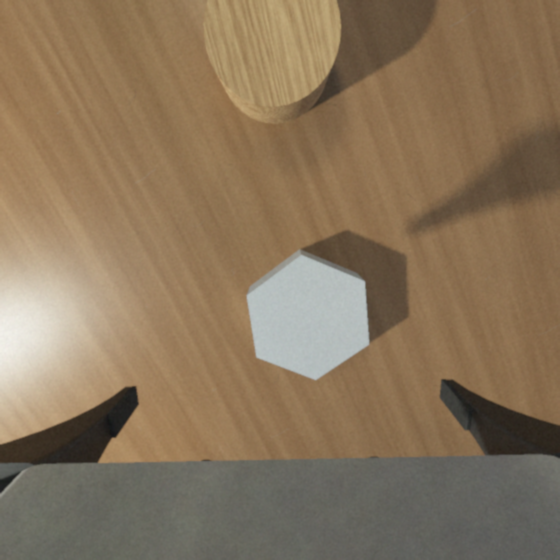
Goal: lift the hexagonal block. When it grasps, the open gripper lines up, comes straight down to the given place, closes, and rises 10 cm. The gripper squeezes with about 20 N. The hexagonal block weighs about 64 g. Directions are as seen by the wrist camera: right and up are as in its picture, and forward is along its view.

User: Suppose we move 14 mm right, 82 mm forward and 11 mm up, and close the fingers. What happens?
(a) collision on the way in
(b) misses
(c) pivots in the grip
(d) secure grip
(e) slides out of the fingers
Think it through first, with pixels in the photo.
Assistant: Open fingertips: (218, 330) and (398, 325)
Their height above the table: 6 mm
Way in: clear.
The fingers overlap it by 14 mm from their tips.
Width at the pads: 65 mm
Once gripped, the pads press on it about 5° from head-on.
Weight: about 64 g
Center of mass: (307, 314), 10 mm horizontally from the middle of where it's gripped
The pads can hold that.
Answer: d

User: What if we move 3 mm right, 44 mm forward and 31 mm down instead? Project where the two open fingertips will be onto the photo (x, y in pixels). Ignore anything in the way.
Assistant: (181, 426) and (403, 422)

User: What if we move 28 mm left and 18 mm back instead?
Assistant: (24, 414) and (375, 406)

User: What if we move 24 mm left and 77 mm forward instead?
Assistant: (152, 350) and (336, 345)

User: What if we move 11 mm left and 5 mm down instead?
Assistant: (106, 409) and (407, 403)
